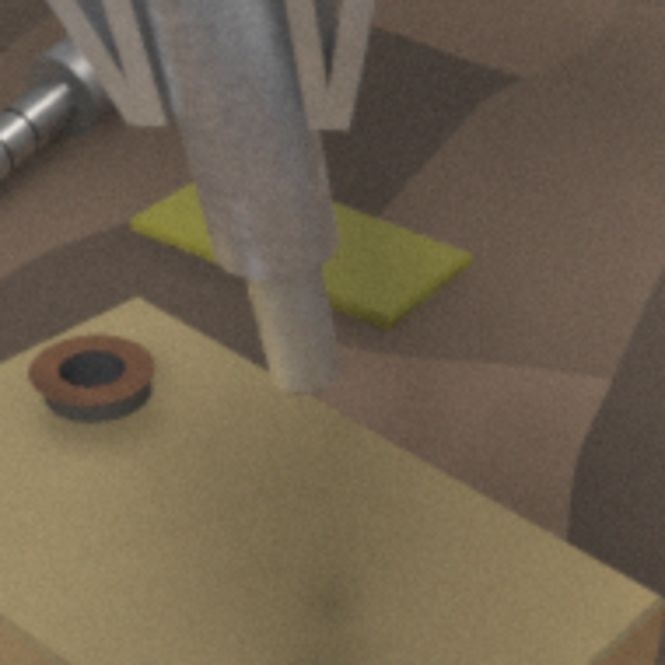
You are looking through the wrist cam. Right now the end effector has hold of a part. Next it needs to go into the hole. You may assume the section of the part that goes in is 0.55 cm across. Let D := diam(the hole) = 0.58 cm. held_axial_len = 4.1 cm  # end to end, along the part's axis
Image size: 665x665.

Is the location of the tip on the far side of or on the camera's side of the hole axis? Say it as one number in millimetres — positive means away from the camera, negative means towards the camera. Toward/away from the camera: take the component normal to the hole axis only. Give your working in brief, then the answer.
Tip at (308, 380), hole at (92, 369)
Gap along the axis ≈ 9.0 mm
Pushed straight in, it lands at (317, 474)
Its miss has a component of 126.8 px towards the camera
Scale that way ≈ 7.03 px/mm
Offset = 126.8 / 7.03 = 18.0 mm
=> -18.0
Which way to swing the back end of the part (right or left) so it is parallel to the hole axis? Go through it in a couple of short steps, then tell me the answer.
Tip at (308, 380)
20 mm back along its center line: (246, 112)
If it were straight, that would be at (282, 111)
The difference has a component of 35.9 px left
At about 15.68 px/mm, that's 35.9 / 15.68 = 2.3 mm
Its back end leans asin(2.3 / 20) = 7° that way, so its tip points right
=> right
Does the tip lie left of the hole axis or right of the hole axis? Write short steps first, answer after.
Tip at (308, 380), hole at (92, 369)
Gap along the axis ≈ 9.0 mm
Pushed straight in, it lands at (317, 474)
Its miss has a component of 203.2 px right
Scale that way ≈ 11.91 px/mm
Offset = 203.2 / 11.91 = 17.1 mm
=> right
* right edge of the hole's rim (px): (126, 366)
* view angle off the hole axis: 57°
